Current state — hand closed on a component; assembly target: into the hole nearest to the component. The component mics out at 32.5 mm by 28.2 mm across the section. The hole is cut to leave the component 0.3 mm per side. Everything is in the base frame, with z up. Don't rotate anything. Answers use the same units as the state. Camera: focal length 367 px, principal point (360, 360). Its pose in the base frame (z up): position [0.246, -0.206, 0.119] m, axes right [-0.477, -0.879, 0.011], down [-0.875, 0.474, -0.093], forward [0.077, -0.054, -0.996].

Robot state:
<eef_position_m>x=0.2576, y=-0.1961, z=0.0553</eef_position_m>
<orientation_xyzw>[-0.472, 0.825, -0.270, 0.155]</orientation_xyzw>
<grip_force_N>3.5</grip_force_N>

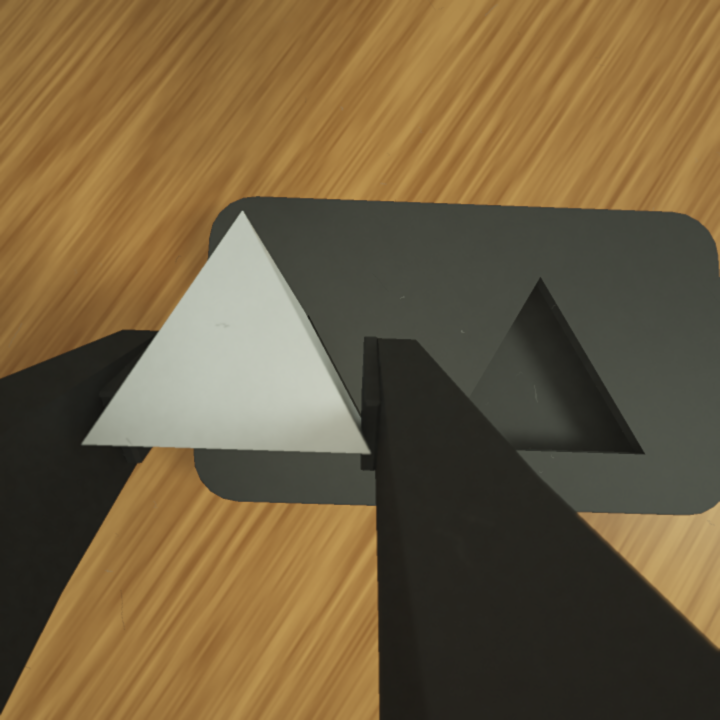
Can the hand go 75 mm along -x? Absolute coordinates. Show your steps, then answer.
Now at x=0.2576, y=-0.1961, z=0.0553
Move by x=-0.0750, y=0.0000, z=0.0000
x: 0.2576 - 0.0750 = 0.1826
y: -0.1961 + 0.0000 = -0.1961
z: 0.0553 + 0.0000 = 0.0553
Answer: x=0.1826, y=-0.1961, z=0.0553
